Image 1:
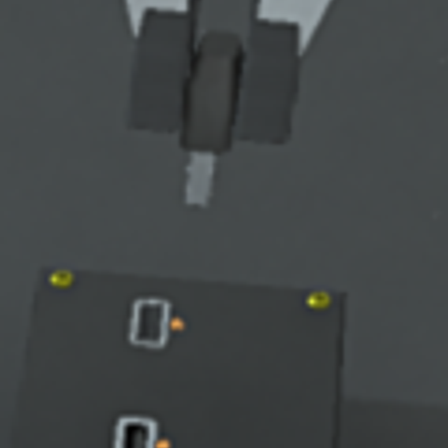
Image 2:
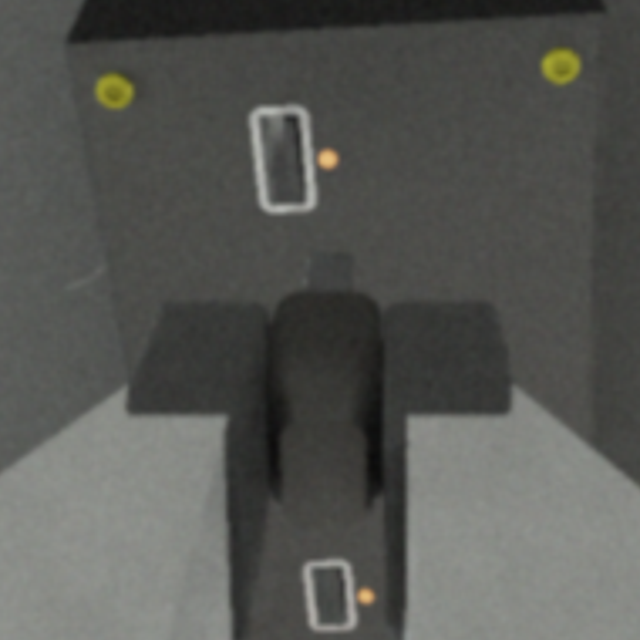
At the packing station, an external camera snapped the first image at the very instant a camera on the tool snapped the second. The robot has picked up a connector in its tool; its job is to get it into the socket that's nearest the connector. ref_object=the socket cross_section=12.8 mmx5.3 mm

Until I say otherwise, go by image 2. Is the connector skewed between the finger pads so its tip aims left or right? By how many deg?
0°
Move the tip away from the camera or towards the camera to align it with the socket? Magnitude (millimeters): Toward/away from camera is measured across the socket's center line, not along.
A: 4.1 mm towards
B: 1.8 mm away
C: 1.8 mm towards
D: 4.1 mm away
B
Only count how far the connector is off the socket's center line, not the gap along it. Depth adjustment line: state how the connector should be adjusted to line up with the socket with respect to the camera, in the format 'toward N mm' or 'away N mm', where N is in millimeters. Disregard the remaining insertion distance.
away 1.8 mm
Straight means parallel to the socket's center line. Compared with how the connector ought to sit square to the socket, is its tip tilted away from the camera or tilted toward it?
Away from the camera
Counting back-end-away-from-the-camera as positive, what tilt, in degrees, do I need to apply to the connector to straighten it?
7 degrees
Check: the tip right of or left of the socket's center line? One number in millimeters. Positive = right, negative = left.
6.4
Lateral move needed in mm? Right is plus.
-6.4 mm
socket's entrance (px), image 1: (149,322)
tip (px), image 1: (199,190)
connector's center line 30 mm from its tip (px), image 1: (219,49)
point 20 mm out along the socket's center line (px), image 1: (158,245)
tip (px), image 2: (330,304)
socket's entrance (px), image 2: (283,160)
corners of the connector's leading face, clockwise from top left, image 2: (307,251), (352,251), (353,356), (309,356)
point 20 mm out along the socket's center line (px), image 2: (274,245)
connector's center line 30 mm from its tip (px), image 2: (324,468)
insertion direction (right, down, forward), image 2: [0.00, -0.54, 0.84]
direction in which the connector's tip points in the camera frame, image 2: [-0.01, -0.43, 0.90]
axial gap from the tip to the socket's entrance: 33.7 mm
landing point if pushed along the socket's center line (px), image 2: (337,151)
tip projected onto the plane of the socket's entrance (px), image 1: (182,323)
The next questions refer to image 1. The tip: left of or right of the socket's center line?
right
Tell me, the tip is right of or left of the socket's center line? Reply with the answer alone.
right
